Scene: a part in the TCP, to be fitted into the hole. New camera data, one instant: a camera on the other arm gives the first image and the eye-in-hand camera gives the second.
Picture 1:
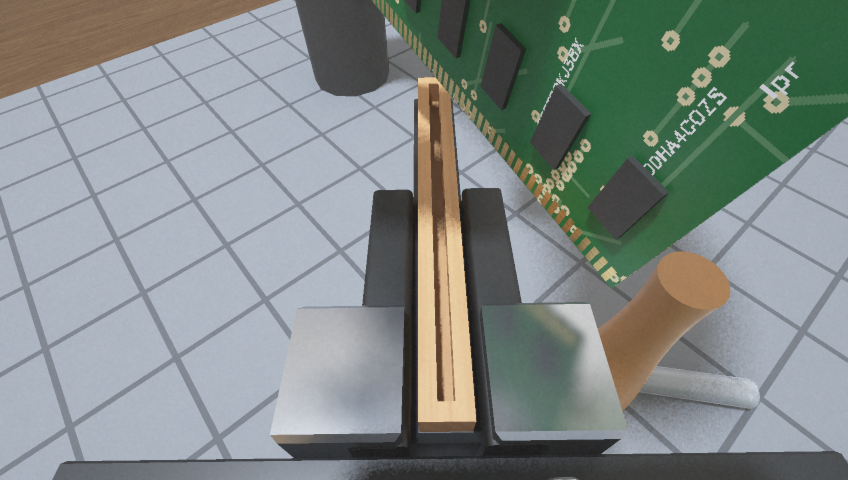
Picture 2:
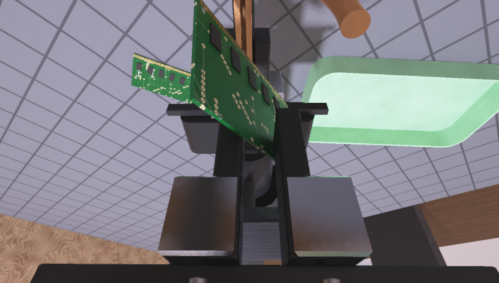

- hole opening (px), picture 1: (438, 196)
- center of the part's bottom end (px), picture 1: (463, 106)
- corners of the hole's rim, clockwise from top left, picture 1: (428, 85), (438, 85), (455, 395), (437, 395)
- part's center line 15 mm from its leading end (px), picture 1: (477, 40)
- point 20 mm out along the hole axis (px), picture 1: (439, 123)
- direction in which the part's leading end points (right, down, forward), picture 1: [-0.08, 0.46, 0.89]
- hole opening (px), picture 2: (244, 57)
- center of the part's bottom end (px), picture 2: (252, 64)
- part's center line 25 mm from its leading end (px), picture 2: (257, 100)
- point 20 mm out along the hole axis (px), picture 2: (243, 77)
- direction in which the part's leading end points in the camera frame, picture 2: [-0.09, -0.86, 0.49]
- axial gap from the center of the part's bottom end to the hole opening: 18.6 mm
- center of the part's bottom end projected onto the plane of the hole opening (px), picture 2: (252, 46)
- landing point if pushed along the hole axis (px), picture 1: (458, 174)

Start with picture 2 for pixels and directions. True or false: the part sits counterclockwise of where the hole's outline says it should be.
True.

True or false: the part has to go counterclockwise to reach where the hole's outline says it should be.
False.

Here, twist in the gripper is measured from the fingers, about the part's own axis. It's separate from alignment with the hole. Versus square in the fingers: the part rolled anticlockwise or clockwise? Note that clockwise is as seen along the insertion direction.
anticlockwise

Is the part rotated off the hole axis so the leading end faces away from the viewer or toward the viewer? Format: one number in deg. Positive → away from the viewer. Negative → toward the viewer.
-10

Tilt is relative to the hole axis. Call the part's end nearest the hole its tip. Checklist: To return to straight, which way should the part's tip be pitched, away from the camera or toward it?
The tip should be pitched 10° away from the camera.

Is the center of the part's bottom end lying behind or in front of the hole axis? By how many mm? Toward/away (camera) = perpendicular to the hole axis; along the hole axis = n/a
7.2 mm in front

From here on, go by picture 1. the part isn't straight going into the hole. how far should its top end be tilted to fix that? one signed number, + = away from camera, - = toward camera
+9°

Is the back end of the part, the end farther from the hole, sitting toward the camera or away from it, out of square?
Toward the camera
